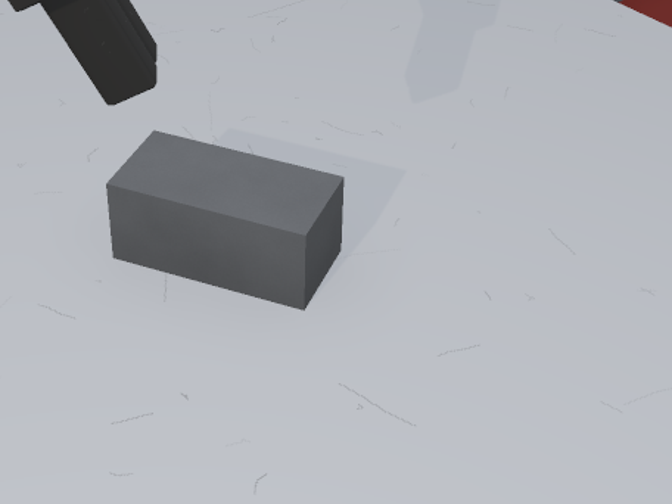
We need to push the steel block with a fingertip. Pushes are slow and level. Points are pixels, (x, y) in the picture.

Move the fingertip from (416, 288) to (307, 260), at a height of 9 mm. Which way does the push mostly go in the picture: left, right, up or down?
left

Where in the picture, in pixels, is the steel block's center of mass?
(227, 218)

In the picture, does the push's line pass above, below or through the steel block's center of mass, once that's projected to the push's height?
Through it

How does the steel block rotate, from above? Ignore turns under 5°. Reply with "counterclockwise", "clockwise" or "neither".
neither
